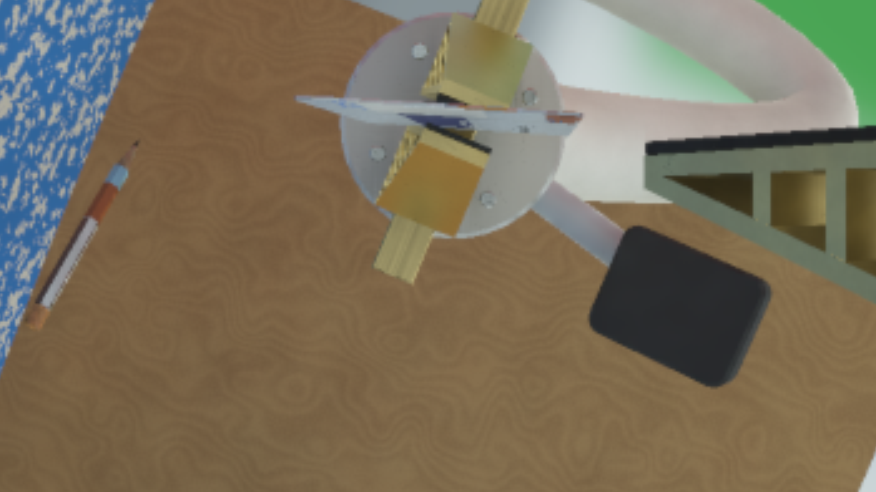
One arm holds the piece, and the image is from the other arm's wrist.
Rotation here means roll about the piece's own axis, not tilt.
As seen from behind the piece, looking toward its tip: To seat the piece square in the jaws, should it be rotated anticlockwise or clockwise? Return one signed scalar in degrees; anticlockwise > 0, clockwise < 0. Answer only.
19
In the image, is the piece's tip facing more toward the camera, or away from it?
Toward
